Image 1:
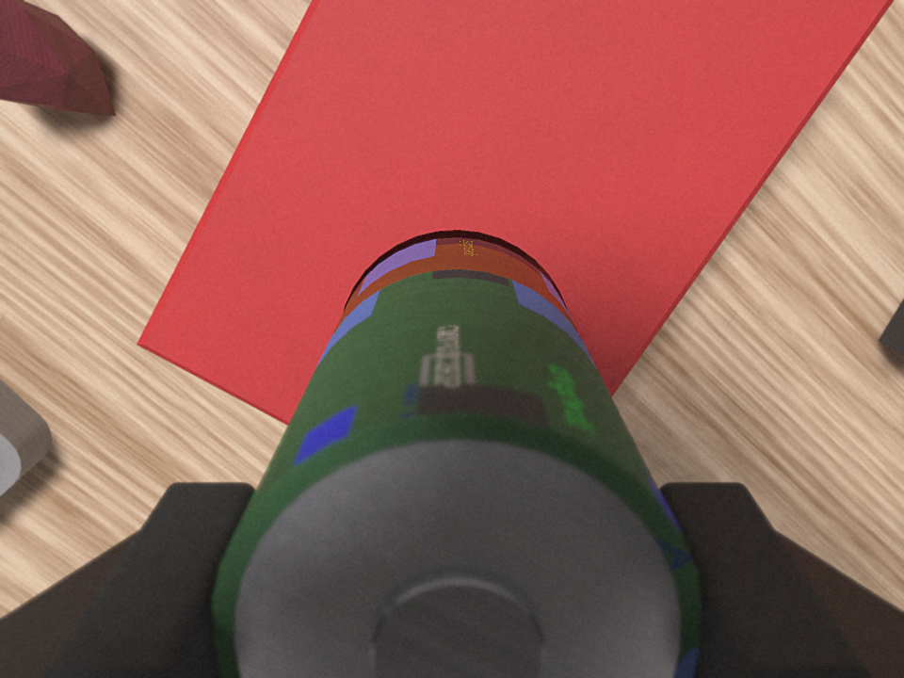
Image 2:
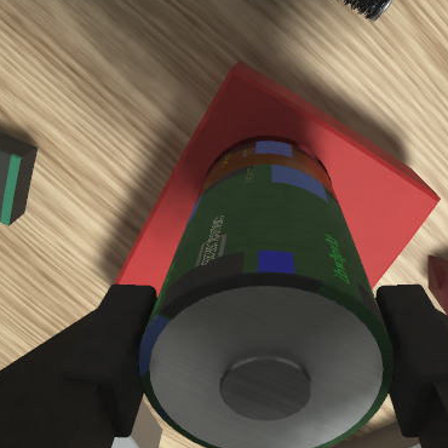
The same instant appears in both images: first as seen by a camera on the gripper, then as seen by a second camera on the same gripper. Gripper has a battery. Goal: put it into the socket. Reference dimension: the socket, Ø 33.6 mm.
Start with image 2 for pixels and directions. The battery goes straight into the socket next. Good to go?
Yes. It's lined up and straight, so slide it straight in.
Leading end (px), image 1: [455, 354]
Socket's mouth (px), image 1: [455, 345]
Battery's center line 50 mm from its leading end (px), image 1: [457, 552]
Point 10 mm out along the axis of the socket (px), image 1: [455, 368]
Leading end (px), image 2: [267, 206]
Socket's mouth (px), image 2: [267, 200]
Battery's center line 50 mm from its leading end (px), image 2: [266, 333]
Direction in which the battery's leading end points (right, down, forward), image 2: [0.00, -0.37, 0.93]
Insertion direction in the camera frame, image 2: [0.00, -0.36, 0.93]
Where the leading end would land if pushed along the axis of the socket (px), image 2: [267, 200]
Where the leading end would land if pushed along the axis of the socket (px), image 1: [455, 345]
